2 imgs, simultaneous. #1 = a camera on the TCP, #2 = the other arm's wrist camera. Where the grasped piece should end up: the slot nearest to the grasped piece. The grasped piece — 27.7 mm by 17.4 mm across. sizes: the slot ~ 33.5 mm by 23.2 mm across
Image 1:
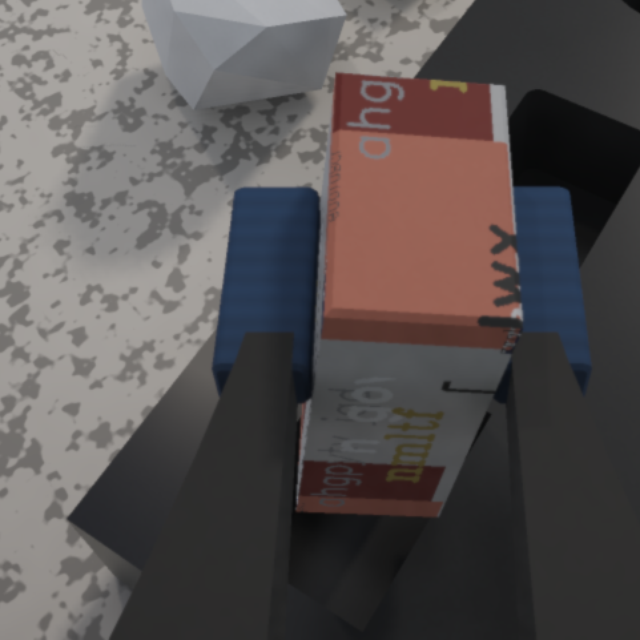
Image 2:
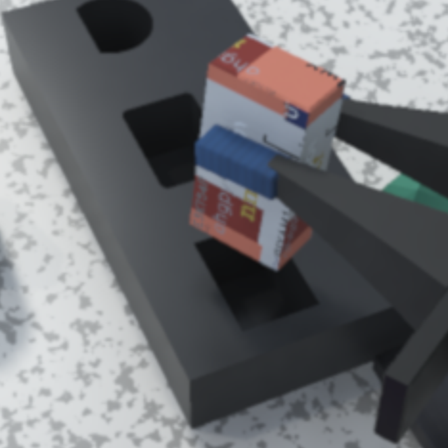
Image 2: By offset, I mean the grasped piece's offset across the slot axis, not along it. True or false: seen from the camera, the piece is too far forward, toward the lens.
False
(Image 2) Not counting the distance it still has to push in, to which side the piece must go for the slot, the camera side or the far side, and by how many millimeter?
To the camera side, 4.0 mm.
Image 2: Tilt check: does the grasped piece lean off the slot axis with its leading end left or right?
left
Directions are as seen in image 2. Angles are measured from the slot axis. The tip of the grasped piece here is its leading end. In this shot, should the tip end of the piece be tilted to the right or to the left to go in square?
It should be tilted to the right.
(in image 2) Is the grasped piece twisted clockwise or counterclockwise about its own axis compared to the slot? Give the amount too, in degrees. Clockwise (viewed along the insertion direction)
counterclockwise, 32°
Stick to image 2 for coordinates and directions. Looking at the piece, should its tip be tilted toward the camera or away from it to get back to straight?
away
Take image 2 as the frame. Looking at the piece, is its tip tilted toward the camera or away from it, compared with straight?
toward
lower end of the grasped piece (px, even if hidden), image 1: (369, 408)
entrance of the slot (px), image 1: (358, 473)
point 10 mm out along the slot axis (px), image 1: (351, 444)
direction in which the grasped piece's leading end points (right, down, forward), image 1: [-0.12, 0.61, 0.78]
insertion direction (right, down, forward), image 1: [0.05, 0.62, 0.78]
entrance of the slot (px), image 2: (255, 273)
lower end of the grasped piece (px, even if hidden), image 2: (250, 232)
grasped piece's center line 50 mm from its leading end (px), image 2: (278, 72)
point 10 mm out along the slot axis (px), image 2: (256, 249)
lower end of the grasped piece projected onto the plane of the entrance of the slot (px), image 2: (249, 261)
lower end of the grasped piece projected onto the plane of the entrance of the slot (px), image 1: (376, 446)
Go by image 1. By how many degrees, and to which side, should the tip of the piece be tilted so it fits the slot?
10° to the right
